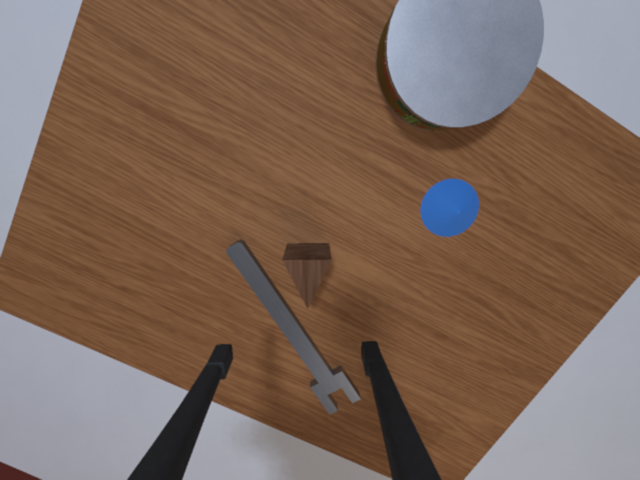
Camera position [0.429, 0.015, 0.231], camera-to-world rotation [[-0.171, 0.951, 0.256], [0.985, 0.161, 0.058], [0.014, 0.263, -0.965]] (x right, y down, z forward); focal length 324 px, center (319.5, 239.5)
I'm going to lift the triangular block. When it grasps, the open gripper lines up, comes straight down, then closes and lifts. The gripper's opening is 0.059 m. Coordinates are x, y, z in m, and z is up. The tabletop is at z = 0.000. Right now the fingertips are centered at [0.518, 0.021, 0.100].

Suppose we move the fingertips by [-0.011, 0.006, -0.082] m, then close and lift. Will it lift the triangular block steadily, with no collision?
Yes.
